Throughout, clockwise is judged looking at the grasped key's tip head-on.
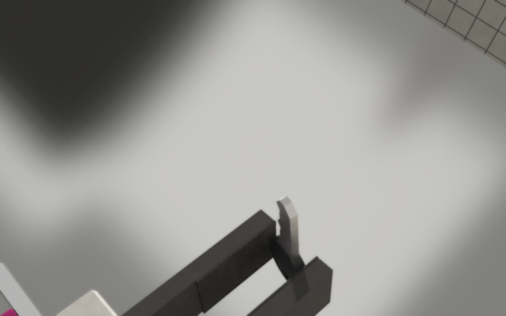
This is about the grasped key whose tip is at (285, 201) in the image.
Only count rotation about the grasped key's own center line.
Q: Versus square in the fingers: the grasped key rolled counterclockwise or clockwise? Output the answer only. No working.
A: Clockwise
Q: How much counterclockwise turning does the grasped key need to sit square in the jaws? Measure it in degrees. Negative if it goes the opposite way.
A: 11.6
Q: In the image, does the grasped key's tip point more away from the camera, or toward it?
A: Toward
